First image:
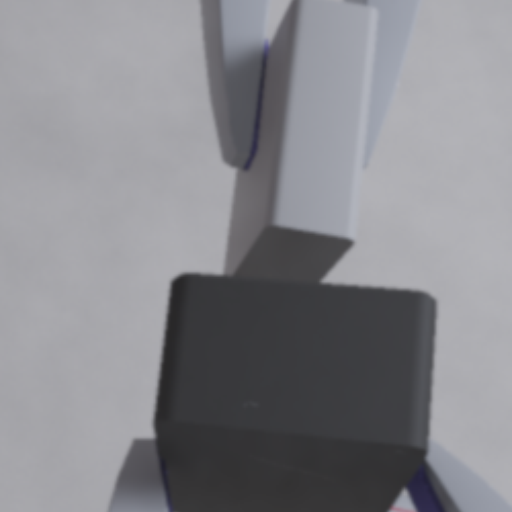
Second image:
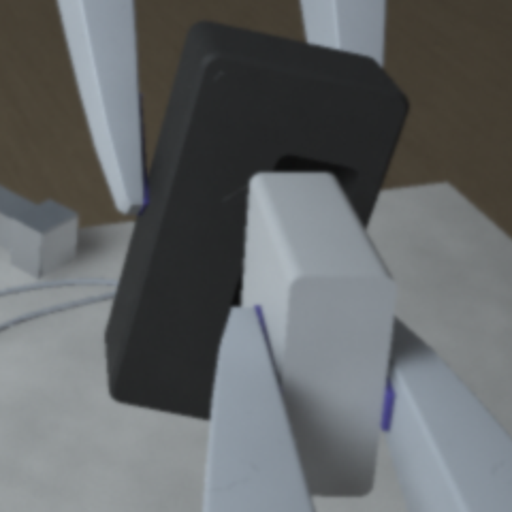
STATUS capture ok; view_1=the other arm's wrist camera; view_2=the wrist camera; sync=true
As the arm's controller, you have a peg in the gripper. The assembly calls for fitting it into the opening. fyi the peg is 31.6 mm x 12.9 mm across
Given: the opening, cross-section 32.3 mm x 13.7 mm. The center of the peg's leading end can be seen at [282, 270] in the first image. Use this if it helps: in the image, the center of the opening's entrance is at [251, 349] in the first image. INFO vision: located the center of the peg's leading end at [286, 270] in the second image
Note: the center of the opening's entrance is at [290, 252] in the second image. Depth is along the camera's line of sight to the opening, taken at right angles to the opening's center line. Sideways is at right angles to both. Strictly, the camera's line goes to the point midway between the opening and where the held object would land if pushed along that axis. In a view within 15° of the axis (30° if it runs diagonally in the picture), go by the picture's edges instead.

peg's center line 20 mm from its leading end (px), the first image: [296, 150]
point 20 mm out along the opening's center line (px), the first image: [264, 227]
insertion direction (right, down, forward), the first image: [-0.15, 0.95, -0.26]
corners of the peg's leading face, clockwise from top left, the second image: [250, 172], [338, 173], [320, 362], [237, 361]
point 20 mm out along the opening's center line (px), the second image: [314, 308]
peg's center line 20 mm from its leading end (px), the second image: [309, 330]
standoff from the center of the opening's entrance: 12.3 mm
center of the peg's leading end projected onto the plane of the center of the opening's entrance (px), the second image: [273, 238]
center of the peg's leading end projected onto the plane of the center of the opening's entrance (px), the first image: [274, 347]

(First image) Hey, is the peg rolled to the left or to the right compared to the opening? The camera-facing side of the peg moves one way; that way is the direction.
right

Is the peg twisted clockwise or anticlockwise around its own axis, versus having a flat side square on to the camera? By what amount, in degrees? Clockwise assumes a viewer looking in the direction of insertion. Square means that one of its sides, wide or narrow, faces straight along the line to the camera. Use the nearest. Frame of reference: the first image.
anticlockwise, 13 deg

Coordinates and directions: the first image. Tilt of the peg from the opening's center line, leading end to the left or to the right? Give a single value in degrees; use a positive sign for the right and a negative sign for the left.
-1

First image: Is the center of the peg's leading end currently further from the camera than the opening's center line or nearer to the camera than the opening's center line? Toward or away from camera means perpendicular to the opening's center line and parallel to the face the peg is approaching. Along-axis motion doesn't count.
nearer

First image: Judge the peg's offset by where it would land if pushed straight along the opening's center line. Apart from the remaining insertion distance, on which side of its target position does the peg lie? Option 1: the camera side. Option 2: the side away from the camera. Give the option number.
1
